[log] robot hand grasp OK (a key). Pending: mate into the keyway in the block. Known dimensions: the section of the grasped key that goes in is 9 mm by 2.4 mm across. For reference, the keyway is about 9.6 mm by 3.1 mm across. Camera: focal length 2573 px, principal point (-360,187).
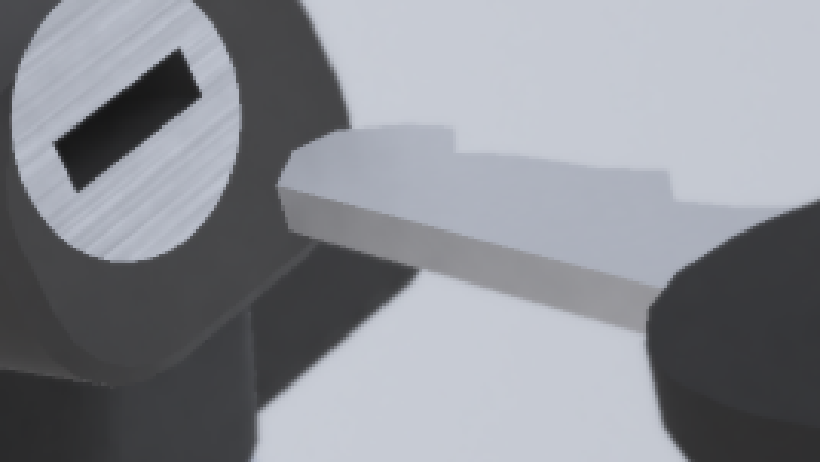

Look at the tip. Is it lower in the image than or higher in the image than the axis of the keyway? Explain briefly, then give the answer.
Tip at (320,162), keyway at (128,119)
Gap along the axis ≈ 10.9 mm
Pushed straight in, it lands at (177,157)
Its miss has a component of 37.3 px down in the image
Scale that way ≈ 19.0 px/mm
Offset = 37.3 / 19.0 = 2.0 mm
Answer: lower
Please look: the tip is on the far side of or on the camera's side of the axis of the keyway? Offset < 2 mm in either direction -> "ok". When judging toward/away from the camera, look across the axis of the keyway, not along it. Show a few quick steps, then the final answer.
Tip at (320,162), keyway at (128,119)
Gap along the axis ≈ 10.9 mm
Pushed straight in, it lands at (177,157)
Its miss has a component of 49.9 px away from the camera
Scale that way ≈ 15.11 px/mm
Offset = 49.9 / 15.11 = 3.3 mm
Answer: far side
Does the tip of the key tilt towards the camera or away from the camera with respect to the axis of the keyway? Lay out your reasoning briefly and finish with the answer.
If it were straight, the key would be seen about 42° from end-on
It's seen about 37° from end-on
Its back end leans 42 - 37 = 5° towards the camera, so its tip points away from the camera
Answer: away
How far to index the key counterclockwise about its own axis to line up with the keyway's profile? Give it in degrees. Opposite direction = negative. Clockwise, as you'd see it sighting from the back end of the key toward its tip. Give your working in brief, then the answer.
Across its tip, its midline runs from (314,140) to (326,184)
Matched to the keyway, that would run from (311,142) to (329,183)
So it's rolled about 9° clockwise
Answer: 9
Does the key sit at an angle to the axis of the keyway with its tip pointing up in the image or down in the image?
up
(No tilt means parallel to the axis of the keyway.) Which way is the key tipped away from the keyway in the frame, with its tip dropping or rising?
rising
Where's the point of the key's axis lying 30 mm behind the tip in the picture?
(792,280)
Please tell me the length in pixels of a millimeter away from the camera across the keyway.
15.3
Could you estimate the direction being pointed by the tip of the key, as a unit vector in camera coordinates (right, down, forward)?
[-0.36, -0.16, 0.92]
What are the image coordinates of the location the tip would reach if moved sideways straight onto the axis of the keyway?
(269,121)
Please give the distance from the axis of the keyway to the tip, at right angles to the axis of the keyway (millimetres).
3.8 mm
